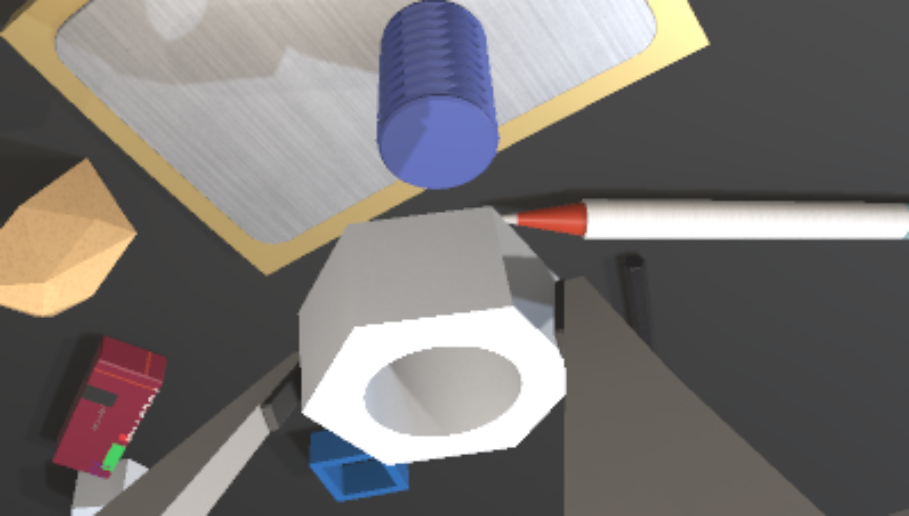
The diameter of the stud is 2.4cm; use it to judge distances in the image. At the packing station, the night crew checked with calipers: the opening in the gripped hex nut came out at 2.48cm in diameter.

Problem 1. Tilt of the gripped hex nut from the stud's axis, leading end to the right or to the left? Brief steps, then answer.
Leading end at (428, 294)
20 mm back along its center line: (443, 392)
If it were straight, that would be at (433, 390)
The difference has a component of 9.3 px to the right
At about 6.47 px/mm, that's 9.3 / 6.47 = 1.4 mm
Its back end leans asin(1.4 / 20) = 4° that way, so its leading end points to the left
Final answer: Left
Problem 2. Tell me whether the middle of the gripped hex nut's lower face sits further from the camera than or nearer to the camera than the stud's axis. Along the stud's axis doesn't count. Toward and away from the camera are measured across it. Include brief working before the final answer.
Leading end at (428, 294), stud at (438, 146)
Gap along the axis ≈ 34.0 mm
Pushed straight on, it lands at (423, 164)
Its miss has a component of 17.1 px further from the camera
Scale that way ≈ 4.0 px/mm
Offset = 17.1 / 4.0 = 4.3 mm
Final answer: Further
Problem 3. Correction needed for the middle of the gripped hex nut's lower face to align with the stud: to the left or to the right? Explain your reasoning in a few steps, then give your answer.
Leading end at (428, 294), stud at (438, 146)
Gap along the axis ≈ 34.0 mm
Pushed straight on, it lands at (423, 164)
Its miss has a component of 15.6 px to the left
Scale that way ≈ 5.17 px/mm
Offset = 15.6 / 5.17 = 3.0 mm
Final answer: Right
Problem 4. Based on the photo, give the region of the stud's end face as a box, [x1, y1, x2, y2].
[381, 100, 494, 188]
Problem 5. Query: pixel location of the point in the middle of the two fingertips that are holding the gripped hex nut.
(438, 324)
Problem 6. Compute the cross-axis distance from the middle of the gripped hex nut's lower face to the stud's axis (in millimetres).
5.2
